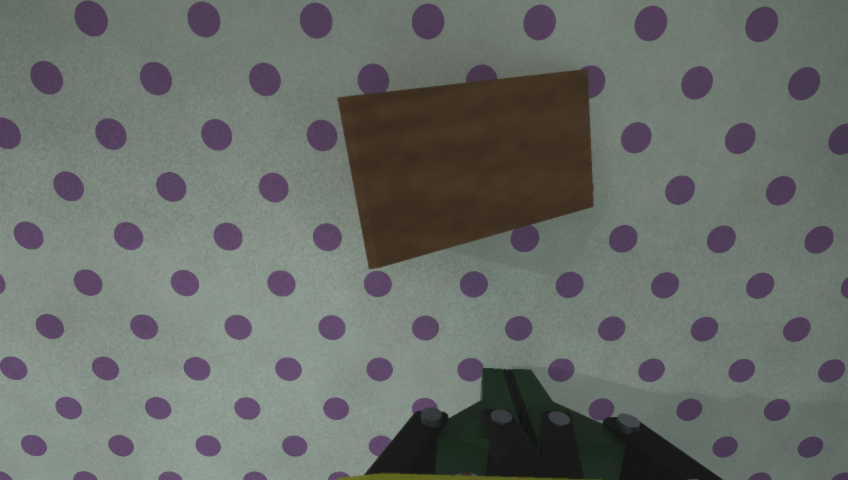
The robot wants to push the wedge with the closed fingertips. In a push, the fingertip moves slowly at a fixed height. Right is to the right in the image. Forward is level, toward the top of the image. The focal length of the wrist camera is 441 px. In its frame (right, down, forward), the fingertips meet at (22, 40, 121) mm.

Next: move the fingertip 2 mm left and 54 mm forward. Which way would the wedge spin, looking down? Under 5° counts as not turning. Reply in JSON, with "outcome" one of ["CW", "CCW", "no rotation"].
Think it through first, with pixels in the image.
The push goes from (505, 385) to (509, 189).
In the image, it goes mostly up.
The center of mass is at (451, 163).
The push's line passes right of the center of mass.
Pushing up, right of the center of mass, turns it counterclockwise.
Answer: {"outcome": "CCW"}
